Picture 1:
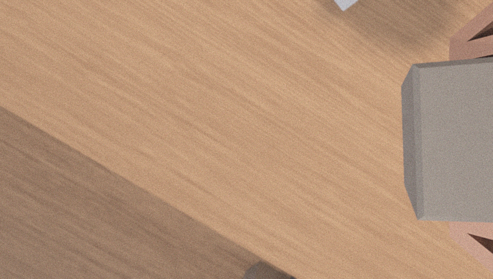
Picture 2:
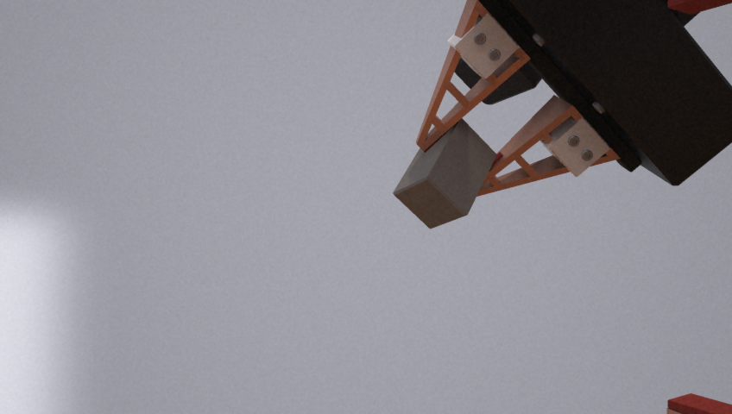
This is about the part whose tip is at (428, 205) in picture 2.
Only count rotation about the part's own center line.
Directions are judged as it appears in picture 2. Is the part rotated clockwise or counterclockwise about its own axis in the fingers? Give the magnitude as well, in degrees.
Clockwise, 2 deg
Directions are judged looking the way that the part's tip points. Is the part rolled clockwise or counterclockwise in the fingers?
Counterclockwise
